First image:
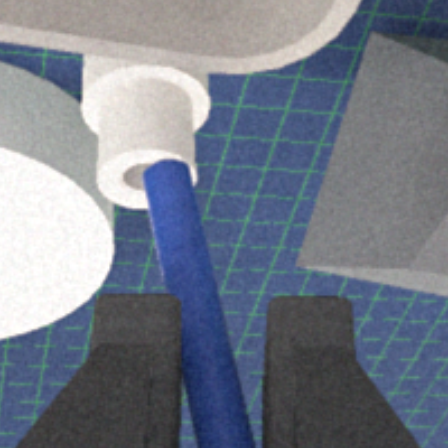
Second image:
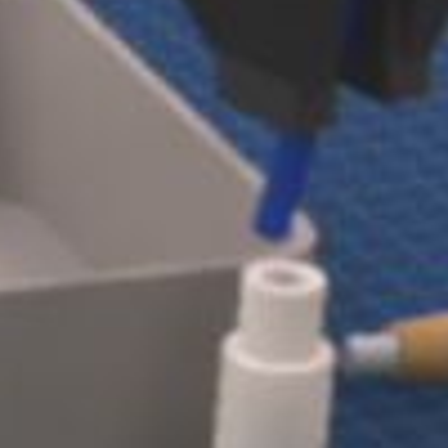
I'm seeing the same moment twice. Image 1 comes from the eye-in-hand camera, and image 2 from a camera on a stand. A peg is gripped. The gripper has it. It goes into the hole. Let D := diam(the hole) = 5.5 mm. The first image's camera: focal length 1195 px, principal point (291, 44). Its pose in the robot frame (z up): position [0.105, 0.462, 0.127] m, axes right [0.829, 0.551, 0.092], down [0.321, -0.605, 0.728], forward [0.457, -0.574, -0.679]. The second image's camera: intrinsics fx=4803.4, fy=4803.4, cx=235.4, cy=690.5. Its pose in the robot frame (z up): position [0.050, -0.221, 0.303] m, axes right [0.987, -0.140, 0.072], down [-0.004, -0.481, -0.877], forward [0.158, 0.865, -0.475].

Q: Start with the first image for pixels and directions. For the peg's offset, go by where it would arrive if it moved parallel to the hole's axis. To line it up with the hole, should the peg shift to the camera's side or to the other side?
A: the other side

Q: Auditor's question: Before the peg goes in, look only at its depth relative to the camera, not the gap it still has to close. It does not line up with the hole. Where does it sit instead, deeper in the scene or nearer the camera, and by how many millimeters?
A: Nearer the camera, 6.4 mm

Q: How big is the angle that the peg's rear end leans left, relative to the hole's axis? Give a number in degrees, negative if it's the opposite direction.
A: -9.4

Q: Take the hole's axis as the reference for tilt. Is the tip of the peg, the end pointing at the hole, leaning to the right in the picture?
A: No

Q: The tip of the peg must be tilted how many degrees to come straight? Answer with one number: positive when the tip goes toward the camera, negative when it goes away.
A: -5.4°

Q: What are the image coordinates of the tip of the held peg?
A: (164, 167)

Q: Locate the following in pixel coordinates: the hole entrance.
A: (147, 180)

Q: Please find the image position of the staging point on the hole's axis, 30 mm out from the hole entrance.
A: (150, 431)

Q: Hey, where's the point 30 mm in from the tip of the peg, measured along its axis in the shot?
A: (224, 436)

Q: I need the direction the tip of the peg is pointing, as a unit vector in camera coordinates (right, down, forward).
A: [-0.25, -0.78, 0.58]

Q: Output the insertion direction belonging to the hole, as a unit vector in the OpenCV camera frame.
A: [-0.09, -0.73, 0.68]

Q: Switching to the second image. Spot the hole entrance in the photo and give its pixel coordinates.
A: (284, 276)

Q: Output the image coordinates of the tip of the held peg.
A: (268, 235)

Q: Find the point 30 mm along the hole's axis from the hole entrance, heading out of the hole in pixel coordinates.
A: (302, 68)

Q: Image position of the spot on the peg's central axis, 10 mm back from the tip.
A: (287, 168)

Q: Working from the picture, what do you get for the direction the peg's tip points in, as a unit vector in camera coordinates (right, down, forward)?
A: [-0.26, 0.86, 0.44]

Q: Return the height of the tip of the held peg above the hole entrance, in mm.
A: 3.2 mm

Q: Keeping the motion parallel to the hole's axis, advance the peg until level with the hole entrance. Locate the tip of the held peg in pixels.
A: (266, 257)

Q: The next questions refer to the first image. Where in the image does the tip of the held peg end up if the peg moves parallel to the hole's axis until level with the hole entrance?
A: (164, 144)
